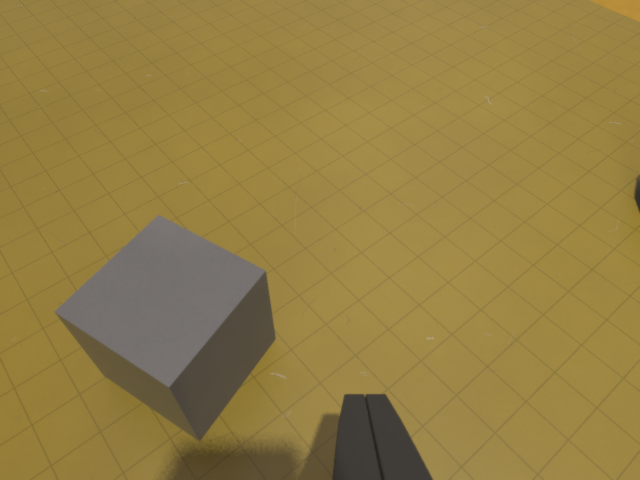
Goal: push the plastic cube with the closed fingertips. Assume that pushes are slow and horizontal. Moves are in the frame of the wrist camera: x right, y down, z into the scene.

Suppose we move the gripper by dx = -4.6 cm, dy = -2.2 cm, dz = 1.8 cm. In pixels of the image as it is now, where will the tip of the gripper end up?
(180, 316)

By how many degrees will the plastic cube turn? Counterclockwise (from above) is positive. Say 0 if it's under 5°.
0
